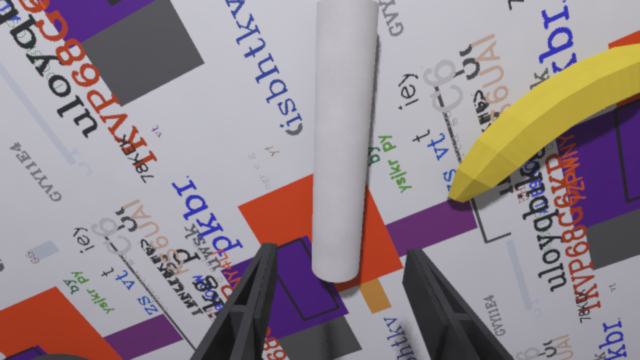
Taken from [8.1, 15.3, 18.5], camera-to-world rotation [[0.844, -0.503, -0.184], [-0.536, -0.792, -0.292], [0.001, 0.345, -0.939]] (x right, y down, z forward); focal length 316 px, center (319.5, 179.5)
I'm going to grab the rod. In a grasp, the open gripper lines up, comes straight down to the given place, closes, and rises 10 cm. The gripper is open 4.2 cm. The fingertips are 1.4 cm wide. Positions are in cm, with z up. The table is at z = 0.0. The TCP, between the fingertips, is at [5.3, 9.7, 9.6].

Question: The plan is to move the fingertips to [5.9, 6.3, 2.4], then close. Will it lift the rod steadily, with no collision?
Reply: No.
